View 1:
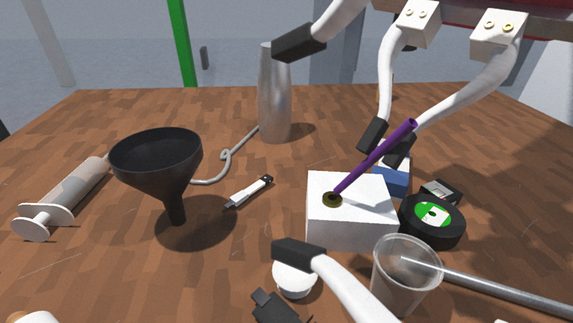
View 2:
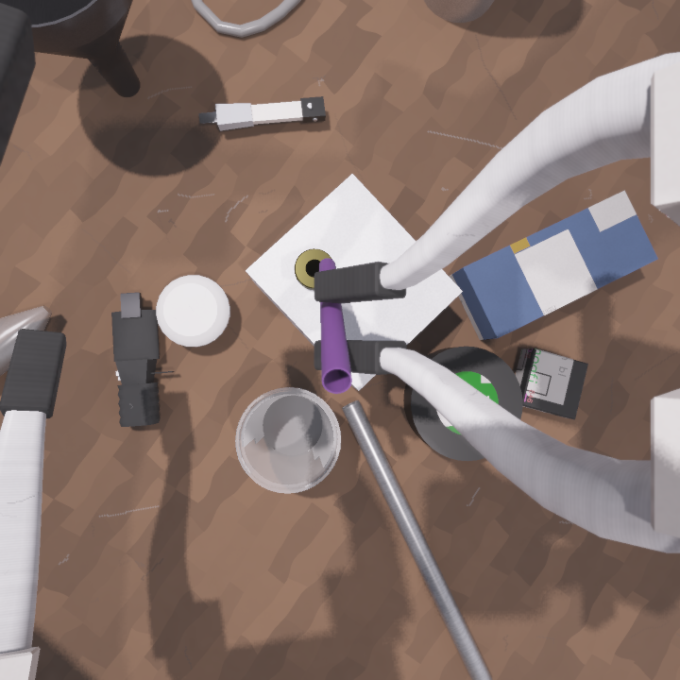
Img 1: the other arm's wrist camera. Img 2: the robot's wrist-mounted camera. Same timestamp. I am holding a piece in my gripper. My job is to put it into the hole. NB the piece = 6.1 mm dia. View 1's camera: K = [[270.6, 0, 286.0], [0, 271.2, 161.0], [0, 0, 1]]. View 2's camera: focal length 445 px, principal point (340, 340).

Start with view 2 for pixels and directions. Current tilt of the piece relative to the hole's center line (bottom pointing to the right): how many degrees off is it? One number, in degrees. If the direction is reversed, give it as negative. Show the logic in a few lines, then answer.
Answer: Bottom at (327, 266)
50 mm back along its center line: (332, 322)
If it were straight, that would be at (334, 224)
The difference has a component of 1.4 px to the left
At about 3.97 px/mm, that's 1.4 / 3.97 = 0.4 mm
Its top leans asin(0.4 / 50) = 0° that way
=> 0
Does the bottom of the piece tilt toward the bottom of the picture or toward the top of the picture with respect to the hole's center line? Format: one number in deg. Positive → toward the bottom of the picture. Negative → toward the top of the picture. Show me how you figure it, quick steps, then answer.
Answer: Bottom at (327, 266)
50 mm back along its center line: (332, 322)
If it were straight, that would be at (334, 224)
The difference has a component of 93.6 px toward the bottom of the picture
At about 3.94 px/mm, that's 93.6 / 3.94 = 23.8 mm
Its top leans asin(23.8 / 50) = 28° that way, so its bottom points toward the top of the picture
=> -28
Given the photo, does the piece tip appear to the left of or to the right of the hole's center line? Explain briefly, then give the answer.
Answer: Bottom at (327, 266), hole at (314, 268)
Gap along the axis ≈ 3.1 mm
Pushed straight in, it lands at (327, 268)
Its miss has a component of 12.5 px to the right
Scale that way ≈ 2.74 px/mm
Offset = 12.5 / 2.74 = 4.6 mm
=> Right
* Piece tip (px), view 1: (336, 191)
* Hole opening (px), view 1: (332, 197)
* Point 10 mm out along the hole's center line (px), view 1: (334, 186)
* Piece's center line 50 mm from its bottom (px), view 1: (377, 153)
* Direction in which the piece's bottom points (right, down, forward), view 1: [-0.33, 0.52, 0.79]
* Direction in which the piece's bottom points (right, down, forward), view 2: [-0.05, -0.44, 0.90]
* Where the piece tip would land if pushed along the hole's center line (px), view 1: (336, 194)
